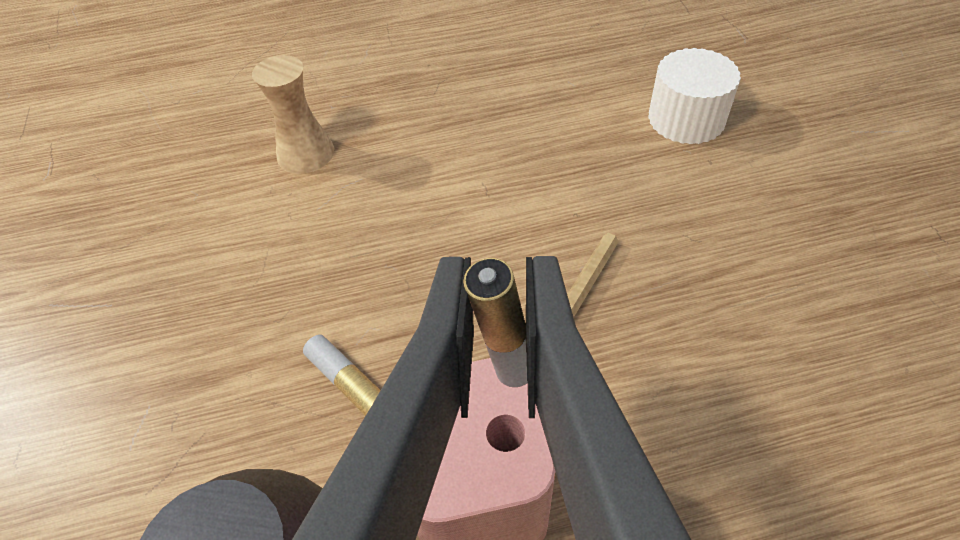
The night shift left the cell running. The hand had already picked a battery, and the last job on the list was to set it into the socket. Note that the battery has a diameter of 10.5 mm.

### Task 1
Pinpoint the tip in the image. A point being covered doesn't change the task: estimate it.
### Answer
(515, 369)
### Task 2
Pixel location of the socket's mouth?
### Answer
(505, 432)
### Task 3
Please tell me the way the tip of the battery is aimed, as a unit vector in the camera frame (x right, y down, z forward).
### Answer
[0.17, 0.55, 0.82]
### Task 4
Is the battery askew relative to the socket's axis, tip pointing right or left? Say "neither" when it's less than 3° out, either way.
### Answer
Right
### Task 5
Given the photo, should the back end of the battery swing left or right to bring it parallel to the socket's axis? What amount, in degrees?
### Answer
8° right
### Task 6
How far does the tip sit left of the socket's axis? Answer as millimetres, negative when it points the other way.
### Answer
-3.0
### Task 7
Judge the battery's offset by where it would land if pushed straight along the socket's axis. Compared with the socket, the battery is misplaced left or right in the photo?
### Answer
Right
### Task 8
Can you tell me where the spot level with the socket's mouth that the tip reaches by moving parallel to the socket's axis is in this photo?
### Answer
(515, 411)
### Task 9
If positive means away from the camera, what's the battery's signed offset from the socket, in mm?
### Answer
+6.7 mm
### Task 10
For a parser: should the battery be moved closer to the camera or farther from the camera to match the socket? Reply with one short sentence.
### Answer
It should be moved closer to the camera.
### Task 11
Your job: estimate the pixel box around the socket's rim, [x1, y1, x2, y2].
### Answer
[485, 414, 525, 451]
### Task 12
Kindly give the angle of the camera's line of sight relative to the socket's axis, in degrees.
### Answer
23
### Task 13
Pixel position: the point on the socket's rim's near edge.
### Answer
(505, 451)
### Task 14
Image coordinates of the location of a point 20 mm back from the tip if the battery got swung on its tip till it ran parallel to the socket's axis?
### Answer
(515, 328)
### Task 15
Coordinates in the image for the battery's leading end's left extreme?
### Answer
(496, 370)
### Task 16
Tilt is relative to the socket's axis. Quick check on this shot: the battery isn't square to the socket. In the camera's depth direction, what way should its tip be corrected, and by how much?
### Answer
Toward the camera, 3°
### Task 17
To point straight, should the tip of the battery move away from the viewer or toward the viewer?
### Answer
toward
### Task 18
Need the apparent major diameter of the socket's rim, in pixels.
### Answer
39
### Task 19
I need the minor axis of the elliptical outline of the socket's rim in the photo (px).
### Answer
37
